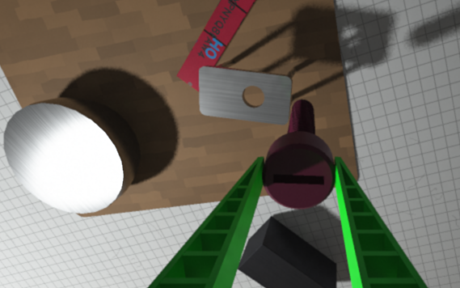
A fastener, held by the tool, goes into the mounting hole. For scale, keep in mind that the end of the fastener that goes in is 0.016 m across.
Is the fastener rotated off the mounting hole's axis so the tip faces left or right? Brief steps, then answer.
Tip at (302, 109)
50 mm back along its center line: (301, 133)
If it were straight, that would be at (294, 134)
The difference has a component of 6.8 px right
At about 1.77 px/mm, that's 6.8 / 1.77 = 3.8 mm
Its rear end leans asin(3.8 / 50) = 4° that way, so its tip points left
Answer: left
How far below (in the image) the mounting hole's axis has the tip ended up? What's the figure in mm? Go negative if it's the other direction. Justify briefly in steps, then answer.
Tip at (302, 109), mounting hole at (253, 96)
Gap along the axis ≈ 6.9 mm
Pushed straight in, it lands at (303, 107)
Its miss has a component of 9.3 px down in the image
Scale that way ≈ 1.34 px/mm
Offset = 9.3 / 1.34 = 6.9 mm
Answer: 6.9
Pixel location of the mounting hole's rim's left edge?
(242, 96)
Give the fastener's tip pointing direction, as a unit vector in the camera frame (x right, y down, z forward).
[0.00, -0.36, 0.93]
